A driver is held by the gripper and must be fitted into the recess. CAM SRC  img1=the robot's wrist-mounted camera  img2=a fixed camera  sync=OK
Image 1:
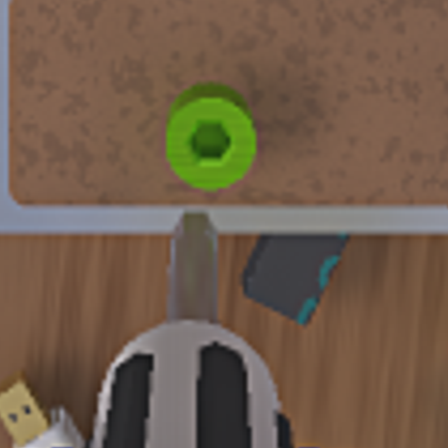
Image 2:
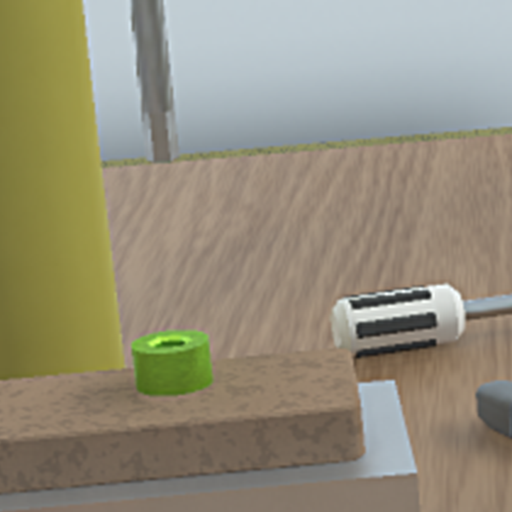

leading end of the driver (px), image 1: (194, 231)
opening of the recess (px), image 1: (210, 143)
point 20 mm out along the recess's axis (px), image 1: (212, 188)
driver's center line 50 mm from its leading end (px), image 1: (190, 385)
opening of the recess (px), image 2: (169, 341)
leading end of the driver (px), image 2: (163, 159)
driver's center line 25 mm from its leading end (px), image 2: (149, 31)
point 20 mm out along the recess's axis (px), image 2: (158, 241)
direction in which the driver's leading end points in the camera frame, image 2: [0.11, 0.95, 0.31]
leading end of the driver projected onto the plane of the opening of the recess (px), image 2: (183, 339)
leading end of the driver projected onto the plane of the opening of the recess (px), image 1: (194, 144)

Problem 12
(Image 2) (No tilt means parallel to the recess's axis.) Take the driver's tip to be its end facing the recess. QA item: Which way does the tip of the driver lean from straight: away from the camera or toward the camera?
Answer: The tip leans 4° away from the camera.

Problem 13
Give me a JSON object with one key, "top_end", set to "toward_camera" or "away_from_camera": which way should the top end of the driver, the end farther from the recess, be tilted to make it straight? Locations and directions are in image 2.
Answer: {"top_end": "away_from_camera"}

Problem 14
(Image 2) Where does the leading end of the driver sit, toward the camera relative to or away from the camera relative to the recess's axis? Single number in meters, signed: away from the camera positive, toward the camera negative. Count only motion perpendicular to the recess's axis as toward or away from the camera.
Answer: 0.0000
